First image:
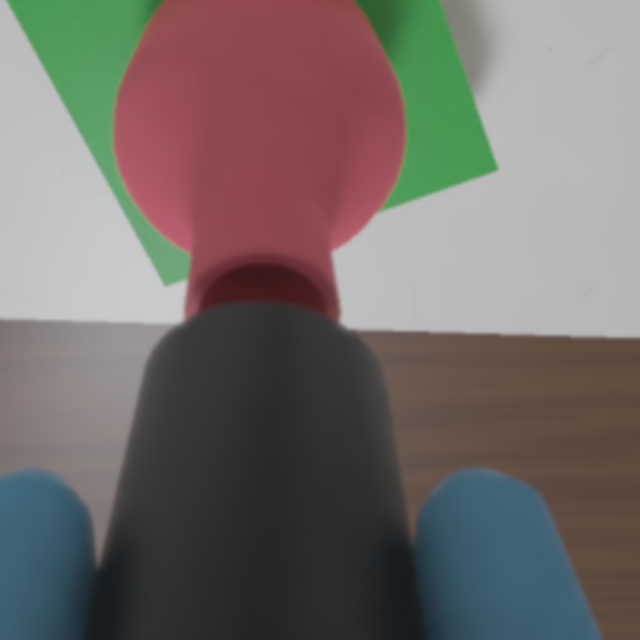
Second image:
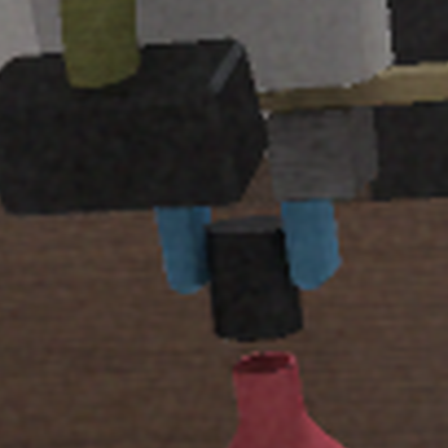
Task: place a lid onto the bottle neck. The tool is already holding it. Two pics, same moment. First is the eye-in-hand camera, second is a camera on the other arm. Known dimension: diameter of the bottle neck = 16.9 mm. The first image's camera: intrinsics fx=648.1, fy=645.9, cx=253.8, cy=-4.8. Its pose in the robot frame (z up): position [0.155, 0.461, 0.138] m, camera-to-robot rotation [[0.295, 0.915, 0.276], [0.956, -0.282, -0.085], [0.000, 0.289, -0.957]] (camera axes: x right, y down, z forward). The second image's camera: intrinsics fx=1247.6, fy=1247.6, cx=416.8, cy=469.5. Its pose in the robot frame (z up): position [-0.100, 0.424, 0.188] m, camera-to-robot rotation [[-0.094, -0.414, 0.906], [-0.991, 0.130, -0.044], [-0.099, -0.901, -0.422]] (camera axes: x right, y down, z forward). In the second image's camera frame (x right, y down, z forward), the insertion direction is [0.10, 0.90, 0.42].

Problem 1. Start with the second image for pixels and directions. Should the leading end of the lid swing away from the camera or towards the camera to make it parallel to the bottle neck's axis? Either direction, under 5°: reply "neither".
neither
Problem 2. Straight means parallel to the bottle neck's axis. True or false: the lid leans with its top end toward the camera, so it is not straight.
False
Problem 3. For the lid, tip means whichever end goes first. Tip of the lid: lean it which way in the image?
Right
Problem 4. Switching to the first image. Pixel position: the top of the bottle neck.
[262, 316]
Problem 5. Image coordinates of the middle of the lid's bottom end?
[263, 391]
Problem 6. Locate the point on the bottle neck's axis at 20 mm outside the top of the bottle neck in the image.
[265, 515]
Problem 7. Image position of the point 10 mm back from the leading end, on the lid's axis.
[259, 509]
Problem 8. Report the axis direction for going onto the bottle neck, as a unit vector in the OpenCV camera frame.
[0.00, -0.29, 0.96]
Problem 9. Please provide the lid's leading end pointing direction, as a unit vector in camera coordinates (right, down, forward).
[0.05, -0.36, 0.93]
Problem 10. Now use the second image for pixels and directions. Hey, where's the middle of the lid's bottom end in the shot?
[258, 329]
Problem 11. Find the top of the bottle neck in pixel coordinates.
[263, 362]
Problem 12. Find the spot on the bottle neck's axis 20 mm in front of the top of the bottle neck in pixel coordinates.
[251, 287]
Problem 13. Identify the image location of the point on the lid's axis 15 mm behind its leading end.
[253, 271]
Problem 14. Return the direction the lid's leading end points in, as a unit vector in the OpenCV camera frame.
[0.04, 0.93, 0.37]
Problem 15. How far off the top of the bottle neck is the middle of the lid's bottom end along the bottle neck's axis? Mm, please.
8.9 mm
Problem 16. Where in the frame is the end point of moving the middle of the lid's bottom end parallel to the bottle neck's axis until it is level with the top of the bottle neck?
[264, 362]
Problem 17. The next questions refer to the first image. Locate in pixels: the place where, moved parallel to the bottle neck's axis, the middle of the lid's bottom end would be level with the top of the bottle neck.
[262, 319]
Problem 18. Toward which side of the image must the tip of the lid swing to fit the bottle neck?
Left
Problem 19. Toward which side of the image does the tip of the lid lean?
Right
